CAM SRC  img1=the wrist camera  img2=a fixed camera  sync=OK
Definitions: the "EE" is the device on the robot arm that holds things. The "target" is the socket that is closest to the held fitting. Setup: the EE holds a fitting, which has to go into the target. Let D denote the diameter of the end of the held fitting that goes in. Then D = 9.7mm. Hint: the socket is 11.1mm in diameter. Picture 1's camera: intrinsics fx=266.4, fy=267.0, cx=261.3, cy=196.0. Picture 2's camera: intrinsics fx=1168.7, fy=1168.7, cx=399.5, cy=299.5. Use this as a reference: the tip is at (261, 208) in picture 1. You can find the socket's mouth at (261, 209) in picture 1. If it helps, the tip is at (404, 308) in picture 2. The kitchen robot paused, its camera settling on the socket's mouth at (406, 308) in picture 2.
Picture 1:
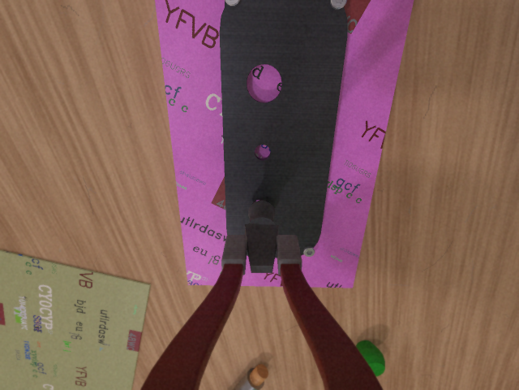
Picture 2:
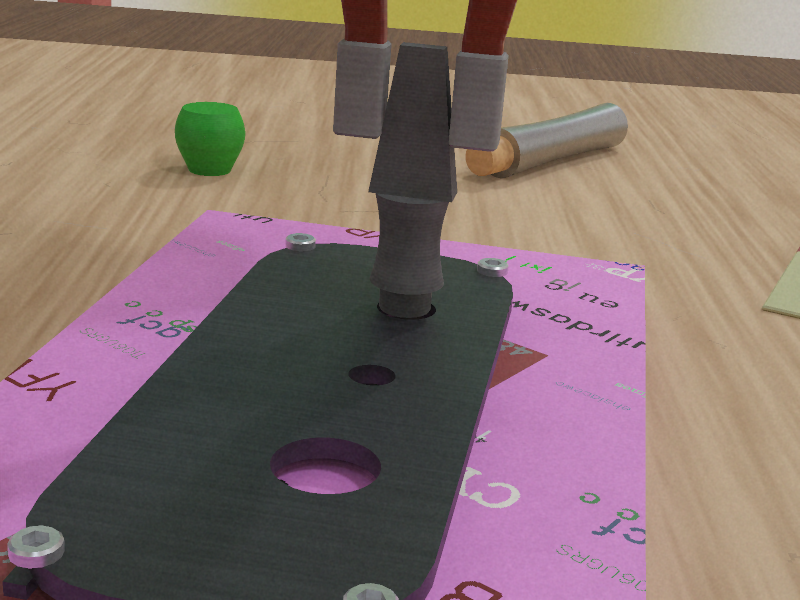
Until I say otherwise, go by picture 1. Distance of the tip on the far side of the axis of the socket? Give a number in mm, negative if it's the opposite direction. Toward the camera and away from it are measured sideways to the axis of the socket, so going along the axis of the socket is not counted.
-1
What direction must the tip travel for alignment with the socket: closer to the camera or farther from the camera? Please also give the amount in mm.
farther, 1 mm
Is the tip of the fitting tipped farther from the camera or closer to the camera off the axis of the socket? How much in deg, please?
farther, 0.1 degrees
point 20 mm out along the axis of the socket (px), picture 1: (261, 228)
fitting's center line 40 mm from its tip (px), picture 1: (261, 254)
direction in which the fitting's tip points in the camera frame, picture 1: [0.00, -0.41, 0.91]
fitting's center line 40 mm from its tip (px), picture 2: (420, 95)
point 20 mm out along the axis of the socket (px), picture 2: (414, 205)
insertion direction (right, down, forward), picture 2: [-0.07, 0.93, 0.37]
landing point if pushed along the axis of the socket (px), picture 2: (404, 308)
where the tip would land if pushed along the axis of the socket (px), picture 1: (261, 208)
